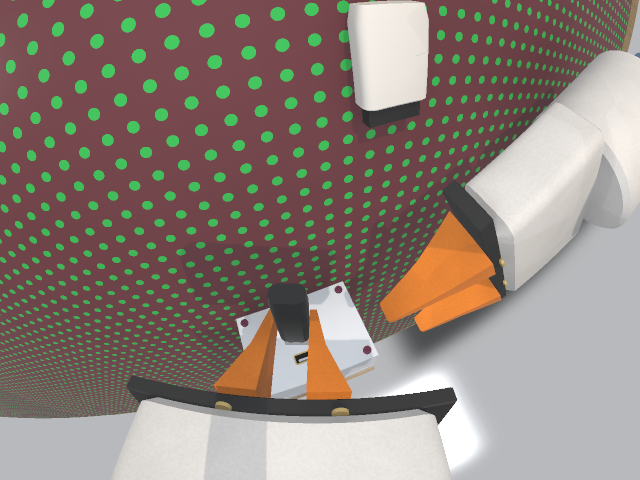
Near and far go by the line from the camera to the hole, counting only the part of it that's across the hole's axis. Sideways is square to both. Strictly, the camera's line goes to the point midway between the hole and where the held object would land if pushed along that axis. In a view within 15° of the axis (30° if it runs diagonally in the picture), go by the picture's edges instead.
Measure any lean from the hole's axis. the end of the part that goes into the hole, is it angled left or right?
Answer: left

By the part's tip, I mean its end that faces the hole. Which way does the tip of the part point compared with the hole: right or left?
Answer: Left

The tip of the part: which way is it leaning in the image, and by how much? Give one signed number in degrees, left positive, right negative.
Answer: 5°

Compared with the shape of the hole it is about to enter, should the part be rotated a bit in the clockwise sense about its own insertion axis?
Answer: No

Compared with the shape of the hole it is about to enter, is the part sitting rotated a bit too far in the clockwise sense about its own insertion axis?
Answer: Yes

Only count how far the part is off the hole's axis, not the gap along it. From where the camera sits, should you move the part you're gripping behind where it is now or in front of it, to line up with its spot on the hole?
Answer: In front

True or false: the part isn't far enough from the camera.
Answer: False

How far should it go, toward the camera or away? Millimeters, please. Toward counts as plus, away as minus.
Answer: +1.4 mm
